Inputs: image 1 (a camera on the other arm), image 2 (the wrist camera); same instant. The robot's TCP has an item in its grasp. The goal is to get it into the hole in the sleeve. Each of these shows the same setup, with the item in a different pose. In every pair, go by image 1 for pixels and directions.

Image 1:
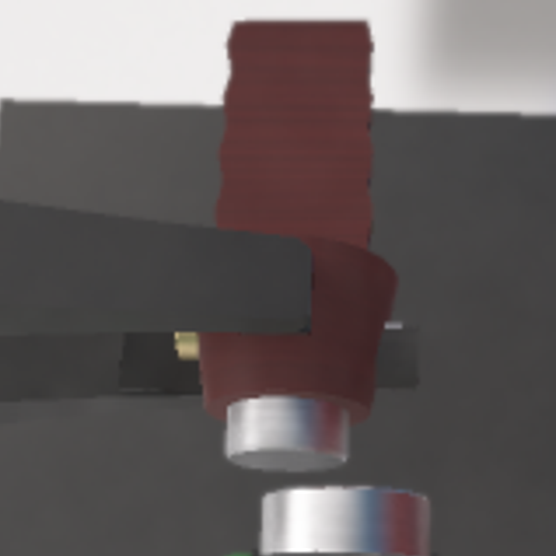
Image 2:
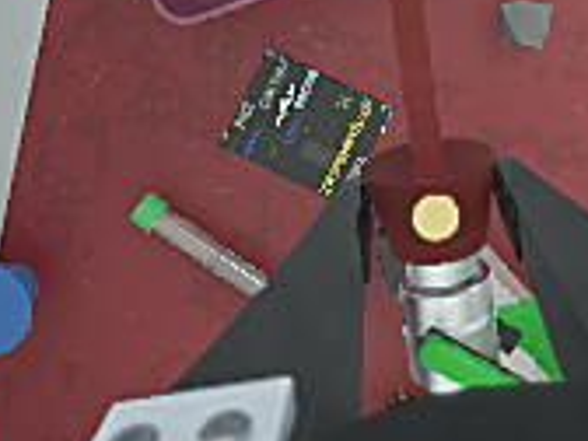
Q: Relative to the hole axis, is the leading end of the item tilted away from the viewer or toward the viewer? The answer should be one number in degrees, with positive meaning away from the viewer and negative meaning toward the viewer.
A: 0
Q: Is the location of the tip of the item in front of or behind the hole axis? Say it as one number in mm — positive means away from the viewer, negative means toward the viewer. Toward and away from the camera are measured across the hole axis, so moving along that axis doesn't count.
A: 0.4
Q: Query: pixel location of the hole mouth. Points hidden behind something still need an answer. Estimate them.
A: (346, 498)
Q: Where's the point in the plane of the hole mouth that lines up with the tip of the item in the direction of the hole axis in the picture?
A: (285, 497)
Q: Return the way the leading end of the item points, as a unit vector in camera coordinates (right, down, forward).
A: [-0.03, 0.95, -0.31]

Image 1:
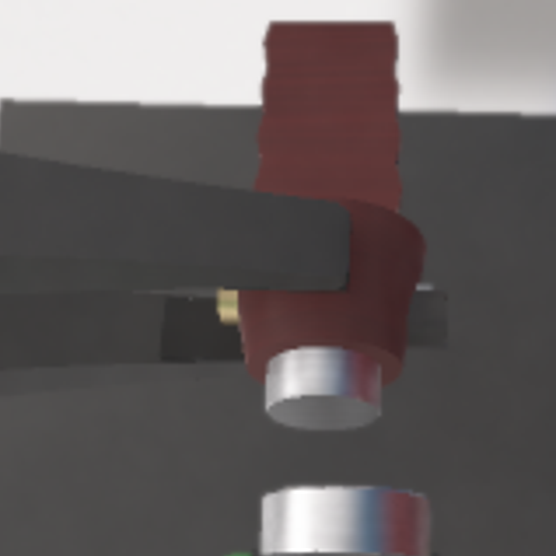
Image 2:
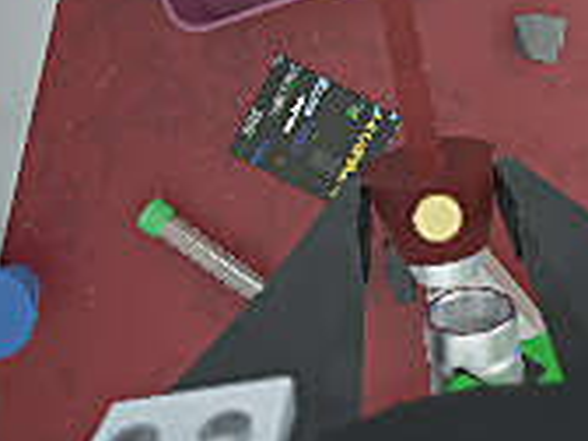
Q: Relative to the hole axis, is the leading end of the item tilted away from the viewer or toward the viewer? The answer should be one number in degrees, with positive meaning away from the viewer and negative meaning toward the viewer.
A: -5
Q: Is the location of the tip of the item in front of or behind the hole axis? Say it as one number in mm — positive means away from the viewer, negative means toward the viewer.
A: 3.8
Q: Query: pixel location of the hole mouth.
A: (346, 498)
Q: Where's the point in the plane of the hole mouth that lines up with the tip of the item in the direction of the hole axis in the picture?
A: (321, 501)
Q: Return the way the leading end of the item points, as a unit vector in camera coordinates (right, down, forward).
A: [-0.03, 0.92, -0.38]
